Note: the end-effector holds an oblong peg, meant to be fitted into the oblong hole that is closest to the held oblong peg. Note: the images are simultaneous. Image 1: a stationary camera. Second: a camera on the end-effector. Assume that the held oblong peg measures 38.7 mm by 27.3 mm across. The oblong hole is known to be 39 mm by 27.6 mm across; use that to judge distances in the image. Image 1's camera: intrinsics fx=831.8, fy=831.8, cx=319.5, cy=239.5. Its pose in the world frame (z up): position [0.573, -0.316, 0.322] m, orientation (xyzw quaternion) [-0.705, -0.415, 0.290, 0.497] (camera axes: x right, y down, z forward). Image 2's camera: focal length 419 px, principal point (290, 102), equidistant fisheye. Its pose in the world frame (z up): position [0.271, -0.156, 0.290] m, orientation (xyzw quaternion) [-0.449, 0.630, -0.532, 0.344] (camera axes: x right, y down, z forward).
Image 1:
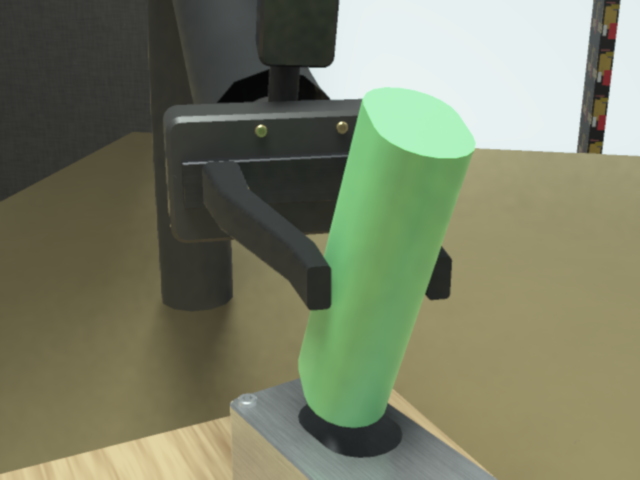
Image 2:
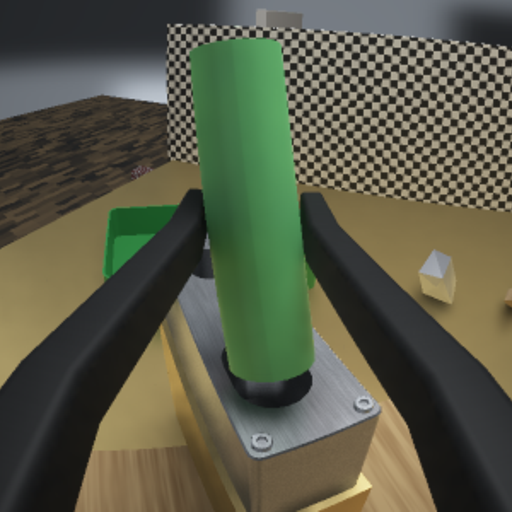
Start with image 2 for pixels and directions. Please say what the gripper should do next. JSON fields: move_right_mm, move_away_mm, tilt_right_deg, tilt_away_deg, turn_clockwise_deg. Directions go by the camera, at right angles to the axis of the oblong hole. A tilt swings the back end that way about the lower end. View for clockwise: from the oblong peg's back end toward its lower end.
{"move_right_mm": -1.9, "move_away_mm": 4.7, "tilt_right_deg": 8, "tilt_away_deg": -17, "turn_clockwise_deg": -22}
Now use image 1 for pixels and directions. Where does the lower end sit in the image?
(341, 382)
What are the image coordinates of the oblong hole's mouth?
(349, 424)
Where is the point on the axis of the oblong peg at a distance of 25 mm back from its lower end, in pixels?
(358, 325)
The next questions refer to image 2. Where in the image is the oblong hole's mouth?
(265, 367)
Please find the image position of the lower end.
(271, 351)
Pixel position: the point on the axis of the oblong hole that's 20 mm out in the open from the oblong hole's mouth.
(266, 328)
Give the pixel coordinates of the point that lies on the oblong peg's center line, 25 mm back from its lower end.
(262, 283)
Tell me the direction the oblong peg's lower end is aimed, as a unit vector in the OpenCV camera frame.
[0.11, 0.99, -0.08]
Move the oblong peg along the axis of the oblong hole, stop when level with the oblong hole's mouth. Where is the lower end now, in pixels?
(270, 377)
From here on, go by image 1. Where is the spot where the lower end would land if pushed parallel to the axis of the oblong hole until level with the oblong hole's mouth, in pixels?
(341, 417)
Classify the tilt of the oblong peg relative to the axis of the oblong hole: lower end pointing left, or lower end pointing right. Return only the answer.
Left
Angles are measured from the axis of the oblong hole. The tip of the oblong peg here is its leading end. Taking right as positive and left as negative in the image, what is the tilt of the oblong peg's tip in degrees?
-11°
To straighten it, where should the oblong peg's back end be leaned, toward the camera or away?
It should be leaned away from the camera.
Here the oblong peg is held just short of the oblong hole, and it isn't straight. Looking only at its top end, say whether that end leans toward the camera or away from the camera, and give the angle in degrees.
Toward the camera, 15°
